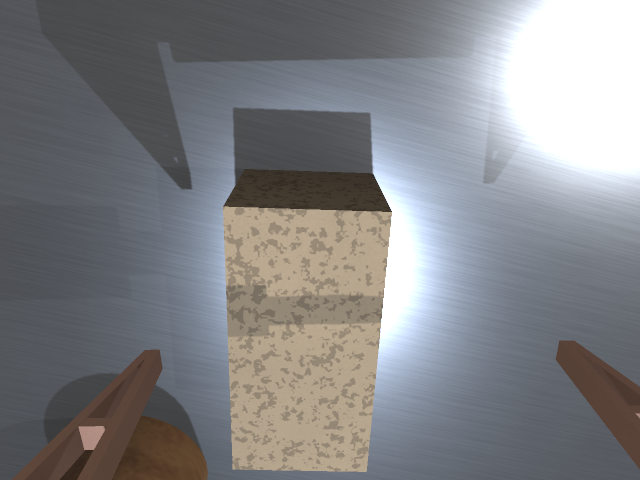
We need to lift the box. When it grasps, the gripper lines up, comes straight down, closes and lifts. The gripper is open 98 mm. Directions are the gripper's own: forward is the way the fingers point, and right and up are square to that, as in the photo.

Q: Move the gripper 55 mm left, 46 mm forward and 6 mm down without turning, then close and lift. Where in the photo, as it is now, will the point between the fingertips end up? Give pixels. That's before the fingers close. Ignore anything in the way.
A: [185, 292]

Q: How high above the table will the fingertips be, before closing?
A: 16 mm

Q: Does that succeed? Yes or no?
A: No
